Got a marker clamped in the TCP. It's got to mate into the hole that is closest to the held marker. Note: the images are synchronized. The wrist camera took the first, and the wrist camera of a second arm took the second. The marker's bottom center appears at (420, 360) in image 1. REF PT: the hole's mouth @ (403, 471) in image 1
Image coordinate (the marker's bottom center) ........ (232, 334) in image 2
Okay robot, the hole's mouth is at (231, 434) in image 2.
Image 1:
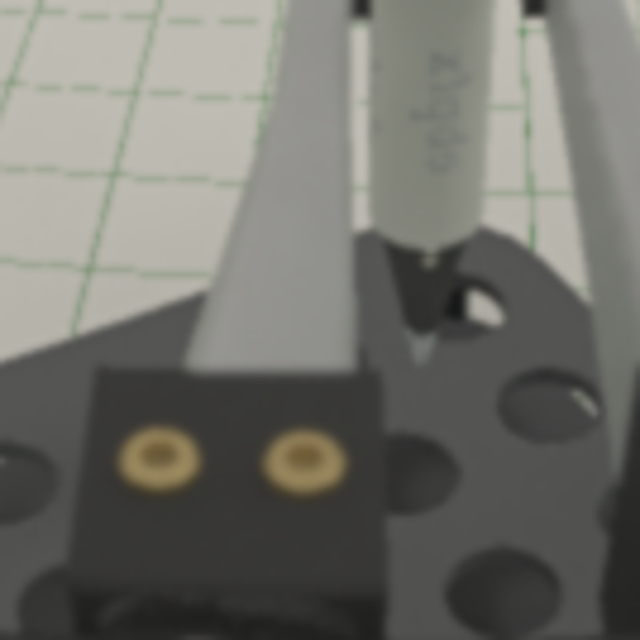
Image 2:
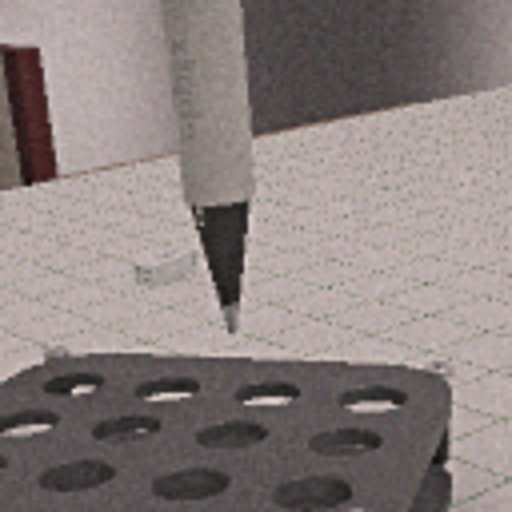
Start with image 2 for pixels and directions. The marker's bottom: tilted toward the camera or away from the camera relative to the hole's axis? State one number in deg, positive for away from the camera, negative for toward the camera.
0

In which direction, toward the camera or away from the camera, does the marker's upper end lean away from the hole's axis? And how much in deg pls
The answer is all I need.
0 deg

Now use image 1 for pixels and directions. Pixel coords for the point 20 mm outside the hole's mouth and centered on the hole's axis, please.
(406, 374)

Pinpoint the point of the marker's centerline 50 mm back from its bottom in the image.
(430, 55)

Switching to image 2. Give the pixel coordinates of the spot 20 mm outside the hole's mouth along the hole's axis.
(223, 342)

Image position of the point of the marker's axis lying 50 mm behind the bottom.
(206, 66)

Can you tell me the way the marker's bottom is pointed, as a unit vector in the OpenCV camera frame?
[0.09, 0.87, 0.49]

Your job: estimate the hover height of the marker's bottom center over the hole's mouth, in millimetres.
22 mm

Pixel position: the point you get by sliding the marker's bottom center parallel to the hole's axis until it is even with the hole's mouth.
(241, 434)

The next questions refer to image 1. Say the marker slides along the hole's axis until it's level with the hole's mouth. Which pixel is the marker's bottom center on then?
(415, 465)
